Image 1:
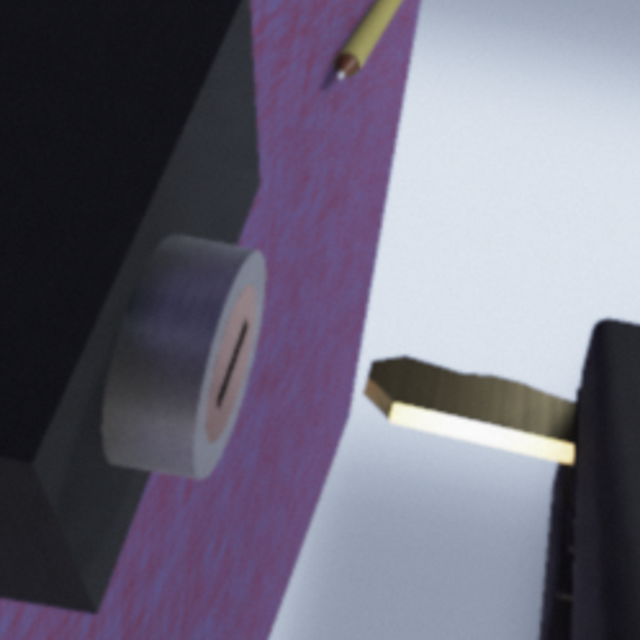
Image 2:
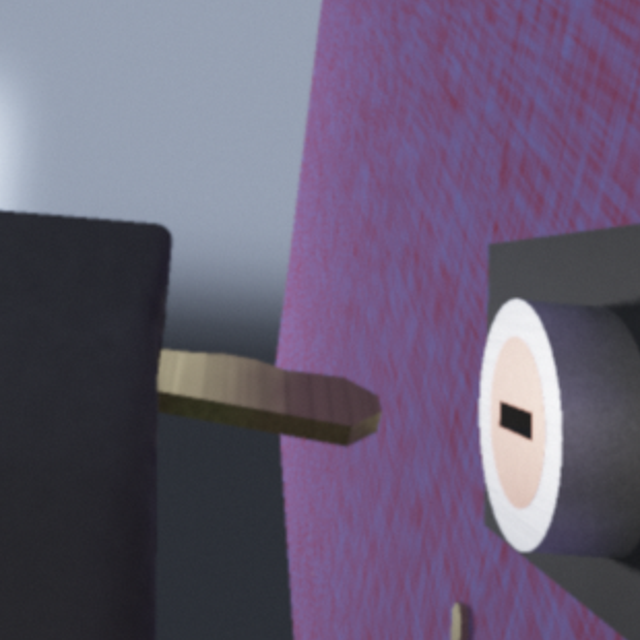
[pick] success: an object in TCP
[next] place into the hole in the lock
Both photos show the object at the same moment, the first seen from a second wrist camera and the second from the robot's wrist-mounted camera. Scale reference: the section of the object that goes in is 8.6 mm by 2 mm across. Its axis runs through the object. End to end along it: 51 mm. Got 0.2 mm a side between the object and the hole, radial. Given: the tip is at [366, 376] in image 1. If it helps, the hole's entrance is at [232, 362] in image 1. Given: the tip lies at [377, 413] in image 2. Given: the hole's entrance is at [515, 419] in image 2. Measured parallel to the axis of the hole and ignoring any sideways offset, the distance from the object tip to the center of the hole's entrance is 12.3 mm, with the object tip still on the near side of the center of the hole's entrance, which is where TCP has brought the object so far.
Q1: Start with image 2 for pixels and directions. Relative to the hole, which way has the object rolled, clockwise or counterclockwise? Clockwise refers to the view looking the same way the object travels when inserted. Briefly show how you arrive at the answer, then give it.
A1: Across its tip, its midline runs from [375, 423] to [380, 403]
Matched to the hole, that would run from [376, 425] to [379, 401]
So it's rolled about 26° clockwise
Answer: clockwise
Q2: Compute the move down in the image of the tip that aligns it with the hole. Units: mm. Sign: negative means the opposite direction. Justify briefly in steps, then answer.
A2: Tip at [377, 413], hole at [515, 419]
Gap along the axis ≈ 12.3 mm
Pushed straight in, it lands at [512, 424]
Its miss has a component of 5.1 px down in the image
Scale that way ≈ 11.83 px/mm
Offset = 5.1 / 11.83 = 0.4 mm
Answer: -0.4
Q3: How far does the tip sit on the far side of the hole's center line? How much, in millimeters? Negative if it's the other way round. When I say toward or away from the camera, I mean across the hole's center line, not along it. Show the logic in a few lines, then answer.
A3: Image 2: tip at [377, 413], hole at [515, 419]
Image 1: tip at [366, 376], hole at [232, 362]
Let g be the gap along the axis, d the offset away from image 2's camera, and s the offset downward in image 2
s ≈ 0.4 mm
In image 2 it looks 11.9 mm out along the axis: 0.95 g + 0.32 d = 11.9
In image 1 it looks -1.0 mm across the axis (down is positive): -0.93 d - 0.36 s = -1.0
Solving: g = 12.2 mm, d = 0.9 mm
Answer: 0.9
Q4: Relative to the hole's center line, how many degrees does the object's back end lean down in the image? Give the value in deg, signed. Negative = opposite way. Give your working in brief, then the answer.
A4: Tip at [377, 413]
10 mm back along its center line: [268, 393]
If it were straight, that would be at [267, 404]
The difference has a component of 10.9 px up in the image
At about 11.75 px/mm, that's 10.9 / 11.75 = 0.9 mm
Its back end leans asin(0.9 / 10) = 5° that way, so its tip points down in the image
Answer: -5
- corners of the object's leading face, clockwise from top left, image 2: [378, 395], [381, 412], [377, 432], [373, 415]
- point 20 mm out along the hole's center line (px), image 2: [294, 401]
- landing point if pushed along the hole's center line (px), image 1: [234, 352]
